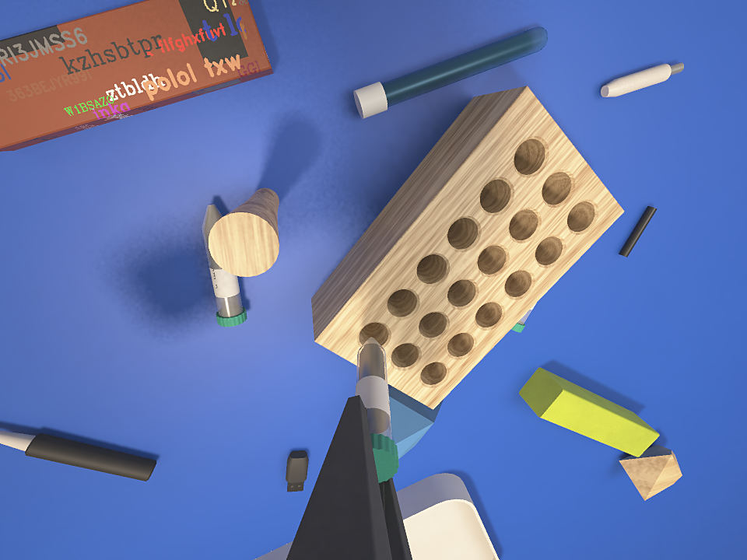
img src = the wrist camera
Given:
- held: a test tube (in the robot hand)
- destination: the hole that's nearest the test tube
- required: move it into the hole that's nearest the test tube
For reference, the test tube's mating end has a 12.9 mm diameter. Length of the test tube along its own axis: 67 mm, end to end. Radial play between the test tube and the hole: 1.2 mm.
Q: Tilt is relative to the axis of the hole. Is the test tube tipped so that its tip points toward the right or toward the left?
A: Its tip points toward the right.

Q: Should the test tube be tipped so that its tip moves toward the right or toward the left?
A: Its tip should move toward the left.

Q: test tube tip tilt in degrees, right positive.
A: 11

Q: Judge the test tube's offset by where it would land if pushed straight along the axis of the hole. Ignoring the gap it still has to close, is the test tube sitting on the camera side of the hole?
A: Yes

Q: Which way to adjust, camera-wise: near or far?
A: Far.

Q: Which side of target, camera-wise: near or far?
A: Near.

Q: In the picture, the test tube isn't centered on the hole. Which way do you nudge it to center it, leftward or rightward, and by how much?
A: Rightward, 1.8 mm
